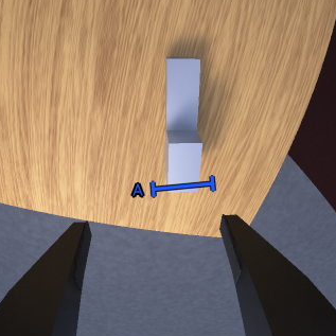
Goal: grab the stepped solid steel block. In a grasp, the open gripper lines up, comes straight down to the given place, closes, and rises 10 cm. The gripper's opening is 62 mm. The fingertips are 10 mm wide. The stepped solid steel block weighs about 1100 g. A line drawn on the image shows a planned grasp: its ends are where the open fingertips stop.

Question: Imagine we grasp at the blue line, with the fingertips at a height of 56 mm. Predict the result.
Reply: The fingers miss it, and close on air.
